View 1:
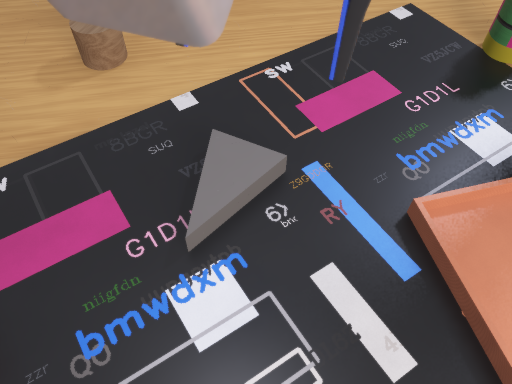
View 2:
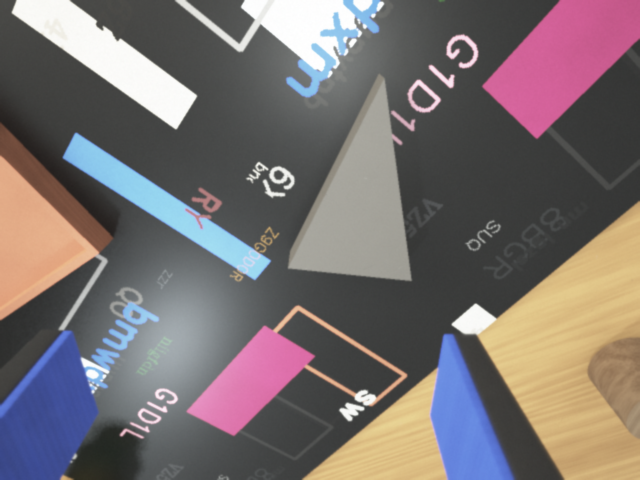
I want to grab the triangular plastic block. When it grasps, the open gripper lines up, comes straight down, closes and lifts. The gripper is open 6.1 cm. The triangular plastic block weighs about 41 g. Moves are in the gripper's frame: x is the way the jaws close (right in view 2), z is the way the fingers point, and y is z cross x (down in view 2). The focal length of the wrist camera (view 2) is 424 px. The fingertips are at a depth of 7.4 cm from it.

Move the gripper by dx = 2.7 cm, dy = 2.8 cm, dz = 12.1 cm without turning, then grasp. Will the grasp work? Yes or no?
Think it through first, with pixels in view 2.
Open fingertips: (291, 225) and (424, 226)
Their height above the table: 1.2 cm
Way in: clear.
The fingers overlap it by 0.5 cm from their tips.
Width at the pads: 4.9 cm
Once gripped, the pads press on it about 20° from head-on.
Weight: about 41 g
Center of mass: (358, 210), 0.7 cm horizontally from the middle of where it's gripped
The pads can hold that.
Answer: Yes

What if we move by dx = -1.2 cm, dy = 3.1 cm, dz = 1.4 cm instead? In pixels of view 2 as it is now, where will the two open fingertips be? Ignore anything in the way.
(98, 426) and (355, 428)

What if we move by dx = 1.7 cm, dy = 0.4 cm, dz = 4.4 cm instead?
(233, 266) and (458, 268)

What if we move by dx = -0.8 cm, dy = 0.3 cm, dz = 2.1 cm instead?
(102, 312) and (375, 314)
